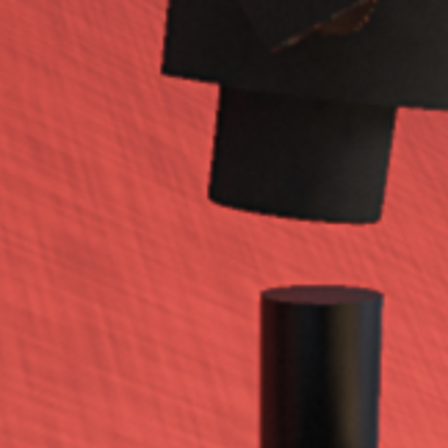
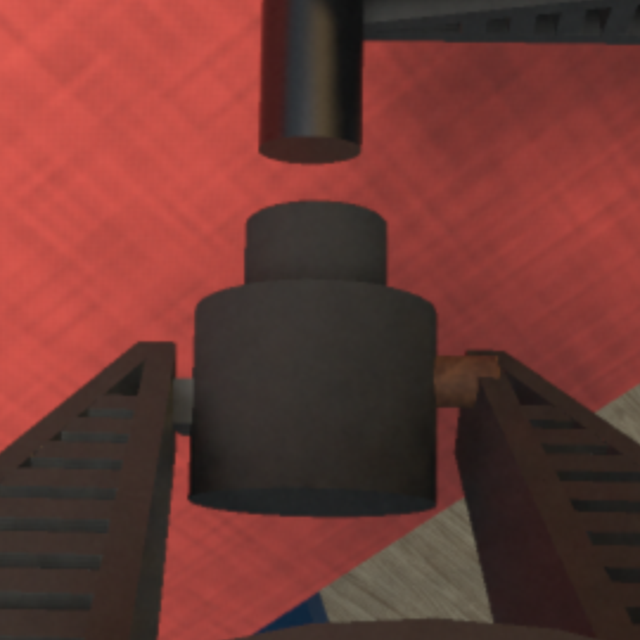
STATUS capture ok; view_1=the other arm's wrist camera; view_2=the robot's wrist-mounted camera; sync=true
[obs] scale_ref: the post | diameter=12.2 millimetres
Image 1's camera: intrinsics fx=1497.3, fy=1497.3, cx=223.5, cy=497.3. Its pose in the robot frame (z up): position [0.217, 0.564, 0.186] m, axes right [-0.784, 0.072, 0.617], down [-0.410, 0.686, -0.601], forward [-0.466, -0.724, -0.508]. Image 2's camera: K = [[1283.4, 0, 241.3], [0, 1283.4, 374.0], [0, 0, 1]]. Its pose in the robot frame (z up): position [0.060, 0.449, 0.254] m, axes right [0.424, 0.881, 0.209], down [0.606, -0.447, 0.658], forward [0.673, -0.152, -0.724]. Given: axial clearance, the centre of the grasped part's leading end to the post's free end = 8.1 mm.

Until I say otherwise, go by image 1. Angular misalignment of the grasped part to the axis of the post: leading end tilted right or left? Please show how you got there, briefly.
Leading end at (293, 210)
10 mm back along its center line: (307, 103)
If it were straight, that would be at (295, 103)
The difference has a component of 12.5 px right
At about 10.62 px/mm, that's 12.5 / 10.62 = 1.2 mm
Its tail end leans asin(1.2 / 10) = 7° that way, so its leading end points left
Answer: Left
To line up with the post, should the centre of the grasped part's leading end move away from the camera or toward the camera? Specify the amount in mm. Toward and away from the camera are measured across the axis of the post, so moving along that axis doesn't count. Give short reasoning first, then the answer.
Image 1: leading end at (293, 210), post at (321, 293)
Image 2: leading end at (316, 224), post at (309, 150)
Let g be the gap along the axis, d the offset away from image 1's camera, and s the offset to the right in image 1
s ≈ -2.8 mm
In image 1 it looks 7.9 mm out along the axis: 0.99 g + 0.15 d = 7.9
In image 2 it looks 1.0 mm across the axis (right is positive): -1.0 d - 0.04 s = 1.0
Solving: g = 8.1 mm, d = -0.9 mm
Answer: Away, 0.9 mm
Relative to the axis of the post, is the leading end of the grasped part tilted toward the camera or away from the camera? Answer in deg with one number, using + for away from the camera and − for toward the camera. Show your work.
If it were straight, the grasped part would be seen about 84° from end-on
It's seen about 84° from end-on
Its tail end leans 84 - 84 = 0°
Answer: 0
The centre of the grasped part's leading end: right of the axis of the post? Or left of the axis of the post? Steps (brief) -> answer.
Leading end at (293, 210), post at (321, 293)
Gap along the axis ≈ 8.1 mm
Pushed straight on, it lands at (292, 294)
Its miss has a component of 28.8 px left
Scale that way ≈ 10.22 px/mm
Offset = 28.8 / 10.22 = 2.8 mm
Answer: Left
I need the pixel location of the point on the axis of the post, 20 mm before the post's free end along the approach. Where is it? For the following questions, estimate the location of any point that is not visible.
(325, 82)
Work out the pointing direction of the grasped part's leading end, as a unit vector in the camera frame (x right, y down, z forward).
[-0.12, 0.95, 0.29]
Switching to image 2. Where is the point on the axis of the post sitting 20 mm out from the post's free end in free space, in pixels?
(306, 319)
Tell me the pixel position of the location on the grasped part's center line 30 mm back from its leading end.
(312, 474)
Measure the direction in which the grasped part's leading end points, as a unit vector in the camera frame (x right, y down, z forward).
[0.03, -0.98, 0.22]
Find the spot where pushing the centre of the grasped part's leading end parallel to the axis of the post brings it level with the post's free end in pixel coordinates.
(317, 157)
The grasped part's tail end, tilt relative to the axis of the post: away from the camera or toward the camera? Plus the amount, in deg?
Toward, 7°
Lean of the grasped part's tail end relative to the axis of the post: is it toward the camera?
Yes
